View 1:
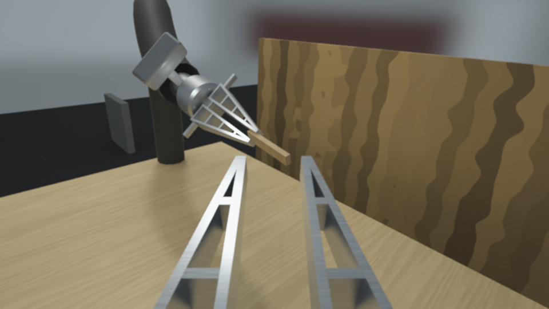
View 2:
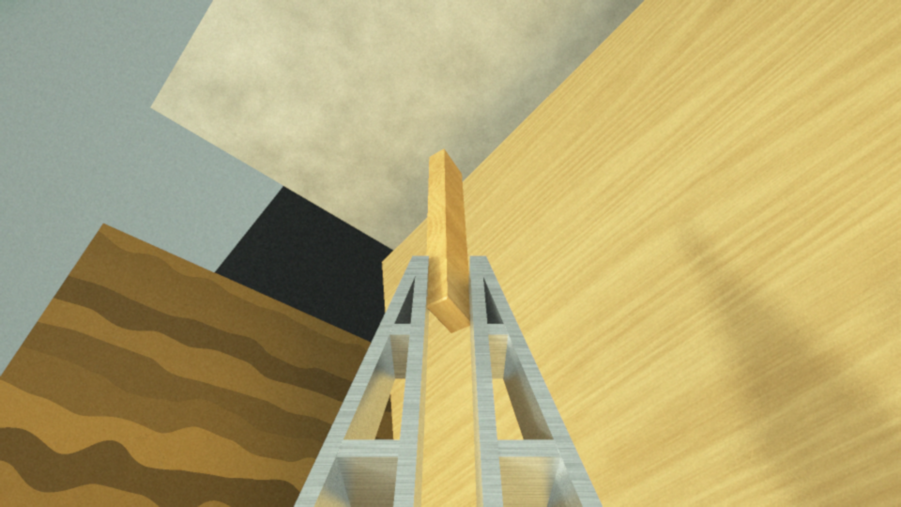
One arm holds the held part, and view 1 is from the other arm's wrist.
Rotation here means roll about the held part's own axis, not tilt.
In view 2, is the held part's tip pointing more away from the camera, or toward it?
Away

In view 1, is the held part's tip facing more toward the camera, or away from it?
Toward

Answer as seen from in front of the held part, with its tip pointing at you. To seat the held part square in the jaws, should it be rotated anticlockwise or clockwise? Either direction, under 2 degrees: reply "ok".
Anticlockwise

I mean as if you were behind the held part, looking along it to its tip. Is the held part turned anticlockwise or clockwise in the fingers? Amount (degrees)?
Anticlockwise, 32 degrees
